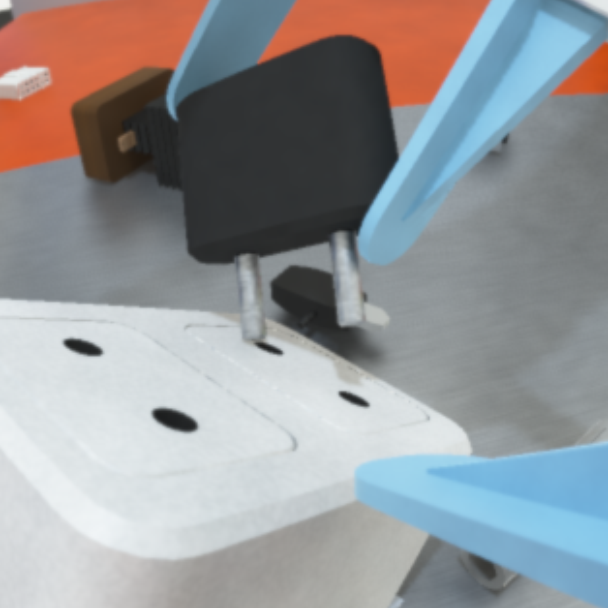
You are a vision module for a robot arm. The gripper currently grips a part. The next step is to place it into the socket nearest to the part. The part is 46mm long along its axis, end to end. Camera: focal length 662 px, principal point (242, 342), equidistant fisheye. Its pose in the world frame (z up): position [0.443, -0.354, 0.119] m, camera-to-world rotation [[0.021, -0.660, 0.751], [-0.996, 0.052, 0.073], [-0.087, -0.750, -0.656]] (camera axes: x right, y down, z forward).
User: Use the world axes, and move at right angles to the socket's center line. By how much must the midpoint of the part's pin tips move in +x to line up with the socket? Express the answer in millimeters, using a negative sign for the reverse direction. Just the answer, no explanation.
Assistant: -0.2
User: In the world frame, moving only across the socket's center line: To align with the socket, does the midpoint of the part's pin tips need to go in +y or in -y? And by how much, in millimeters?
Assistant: 3.5 mm -y
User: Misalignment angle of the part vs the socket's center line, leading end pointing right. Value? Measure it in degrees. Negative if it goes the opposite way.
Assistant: 27
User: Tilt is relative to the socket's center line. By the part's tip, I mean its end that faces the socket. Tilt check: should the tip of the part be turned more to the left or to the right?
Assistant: left
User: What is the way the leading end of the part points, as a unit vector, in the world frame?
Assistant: [-0.70, -0.05, -0.71]
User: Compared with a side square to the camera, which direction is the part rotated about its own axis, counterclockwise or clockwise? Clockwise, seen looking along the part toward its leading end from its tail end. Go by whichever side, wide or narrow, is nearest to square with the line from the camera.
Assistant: clockwise
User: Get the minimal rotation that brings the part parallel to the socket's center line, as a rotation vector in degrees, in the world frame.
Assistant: [19, -17, -18]
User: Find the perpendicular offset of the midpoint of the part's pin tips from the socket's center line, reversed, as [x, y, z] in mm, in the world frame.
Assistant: [-0.2, -3.5, -1.6]
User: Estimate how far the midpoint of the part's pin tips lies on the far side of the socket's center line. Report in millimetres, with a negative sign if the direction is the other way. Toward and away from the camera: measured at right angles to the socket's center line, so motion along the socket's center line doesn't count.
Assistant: -1.0
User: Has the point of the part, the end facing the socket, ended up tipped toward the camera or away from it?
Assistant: Toward the camera
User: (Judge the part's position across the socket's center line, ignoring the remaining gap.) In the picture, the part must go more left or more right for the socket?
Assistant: More right
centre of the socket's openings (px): (309, 372)
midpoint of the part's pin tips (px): (301, 332)
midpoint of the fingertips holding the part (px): (268, 182)
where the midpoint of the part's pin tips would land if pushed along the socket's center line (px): (288, 365)
